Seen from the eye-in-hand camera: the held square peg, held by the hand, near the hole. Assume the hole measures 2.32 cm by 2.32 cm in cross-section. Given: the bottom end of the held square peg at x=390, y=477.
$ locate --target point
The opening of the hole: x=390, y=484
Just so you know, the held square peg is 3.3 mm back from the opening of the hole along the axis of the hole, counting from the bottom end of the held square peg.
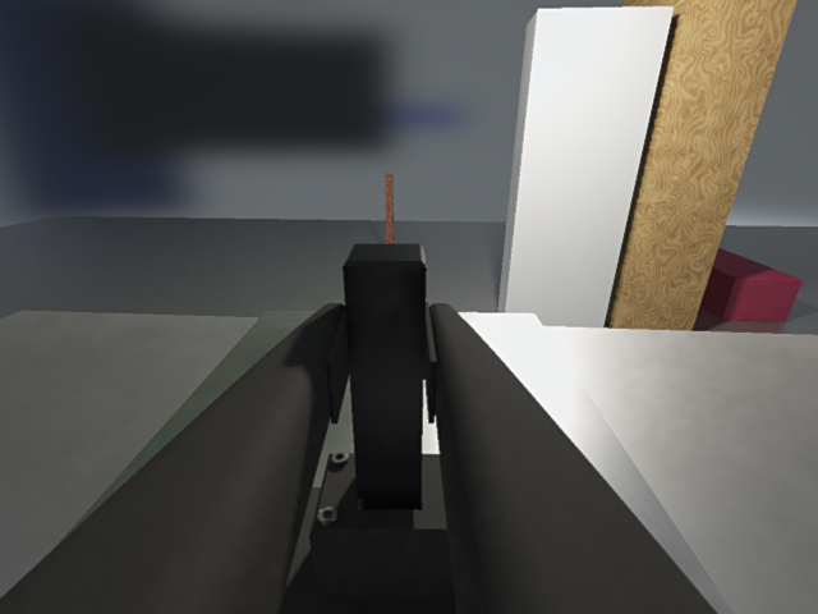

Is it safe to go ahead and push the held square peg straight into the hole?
Yes. It's lined up and straight, so guide it straight in.
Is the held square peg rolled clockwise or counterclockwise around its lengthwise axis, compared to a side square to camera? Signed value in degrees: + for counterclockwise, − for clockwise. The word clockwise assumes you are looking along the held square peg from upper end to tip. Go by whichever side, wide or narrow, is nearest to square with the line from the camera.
-3
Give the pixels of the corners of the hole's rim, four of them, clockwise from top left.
x=362, y=461, x=420, y=461, x=422, y=510, x=356, y=510
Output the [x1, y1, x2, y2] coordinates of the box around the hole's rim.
[356, 461, 422, 510]
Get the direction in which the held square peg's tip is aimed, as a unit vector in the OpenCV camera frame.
[0.00, 0.91, 0.40]
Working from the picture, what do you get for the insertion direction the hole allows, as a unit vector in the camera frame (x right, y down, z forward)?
[0.00, 0.91, 0.41]
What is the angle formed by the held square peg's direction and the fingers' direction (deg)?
90°
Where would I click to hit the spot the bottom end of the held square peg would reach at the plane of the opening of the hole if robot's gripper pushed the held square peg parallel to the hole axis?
x=390, y=483
